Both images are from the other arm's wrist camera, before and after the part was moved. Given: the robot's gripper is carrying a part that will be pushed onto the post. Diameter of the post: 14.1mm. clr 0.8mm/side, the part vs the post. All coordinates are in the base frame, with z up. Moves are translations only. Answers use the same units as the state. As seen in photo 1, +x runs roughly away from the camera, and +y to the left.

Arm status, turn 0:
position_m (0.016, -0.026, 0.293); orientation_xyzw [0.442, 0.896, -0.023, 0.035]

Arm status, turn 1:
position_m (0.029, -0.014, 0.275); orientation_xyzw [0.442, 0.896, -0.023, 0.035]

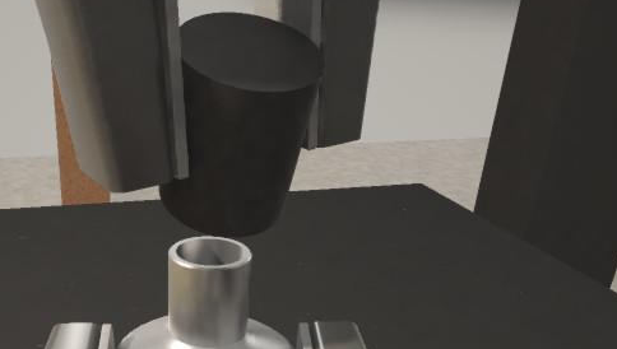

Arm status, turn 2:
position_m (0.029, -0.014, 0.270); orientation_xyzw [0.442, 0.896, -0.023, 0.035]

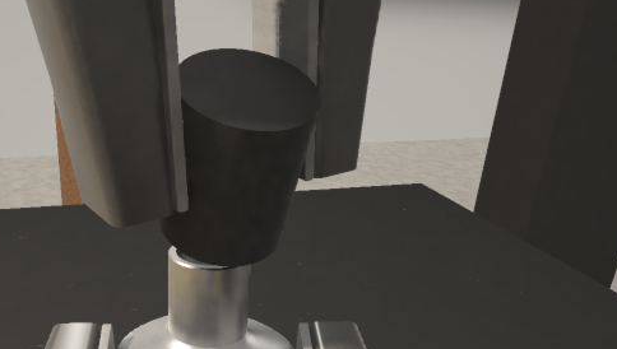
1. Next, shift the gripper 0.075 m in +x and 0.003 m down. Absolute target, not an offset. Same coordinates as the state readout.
(0.104, -0.014, 0.267)
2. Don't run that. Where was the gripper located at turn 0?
(0.016, -0.026, 0.293)
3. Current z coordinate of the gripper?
0.270
